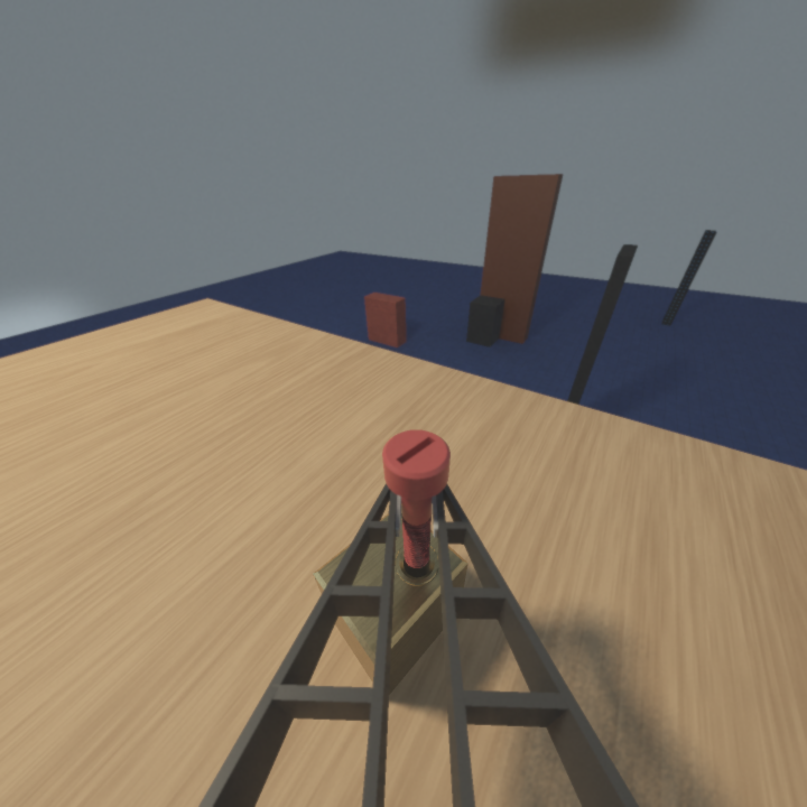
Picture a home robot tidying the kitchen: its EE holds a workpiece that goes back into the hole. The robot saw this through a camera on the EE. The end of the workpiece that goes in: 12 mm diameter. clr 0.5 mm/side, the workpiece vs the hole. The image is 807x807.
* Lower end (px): (416, 556)
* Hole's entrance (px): (417, 561)
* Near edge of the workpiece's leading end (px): (417, 568)
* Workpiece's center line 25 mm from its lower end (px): (416, 524)
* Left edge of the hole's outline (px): (403, 561)
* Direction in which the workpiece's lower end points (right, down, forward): [0.03, 0.81, 0.59]
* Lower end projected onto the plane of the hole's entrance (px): (416, 561)
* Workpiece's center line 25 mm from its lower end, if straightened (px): (416, 524)
